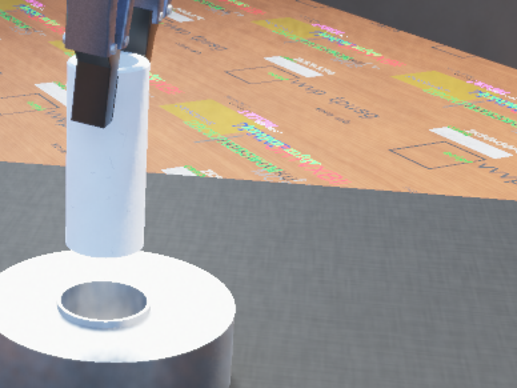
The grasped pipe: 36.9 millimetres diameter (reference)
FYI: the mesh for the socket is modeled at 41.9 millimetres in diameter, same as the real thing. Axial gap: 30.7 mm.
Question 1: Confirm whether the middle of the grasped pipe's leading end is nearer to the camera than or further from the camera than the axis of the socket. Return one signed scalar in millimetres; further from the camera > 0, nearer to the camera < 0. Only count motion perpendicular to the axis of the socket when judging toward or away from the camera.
-1.1
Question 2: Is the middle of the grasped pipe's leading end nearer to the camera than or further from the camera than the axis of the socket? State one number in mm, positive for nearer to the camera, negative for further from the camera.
1.1
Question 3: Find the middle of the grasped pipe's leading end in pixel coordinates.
(104, 242)
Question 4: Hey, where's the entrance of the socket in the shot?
(103, 299)
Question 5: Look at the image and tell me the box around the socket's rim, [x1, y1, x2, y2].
[60, 281, 147, 319]
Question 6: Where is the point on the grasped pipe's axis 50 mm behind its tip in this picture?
(106, 141)
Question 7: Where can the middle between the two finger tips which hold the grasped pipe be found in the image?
(109, 105)
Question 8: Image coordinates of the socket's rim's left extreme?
(60, 298)
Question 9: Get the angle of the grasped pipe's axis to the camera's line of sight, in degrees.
66.5°
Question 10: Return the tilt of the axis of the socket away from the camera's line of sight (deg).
63.6°
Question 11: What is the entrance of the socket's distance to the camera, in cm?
57.6 cm
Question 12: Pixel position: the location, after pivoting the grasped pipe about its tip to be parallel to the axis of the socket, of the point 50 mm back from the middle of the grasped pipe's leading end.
(106, 141)
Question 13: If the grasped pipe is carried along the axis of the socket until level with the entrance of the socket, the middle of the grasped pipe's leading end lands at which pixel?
(103, 300)
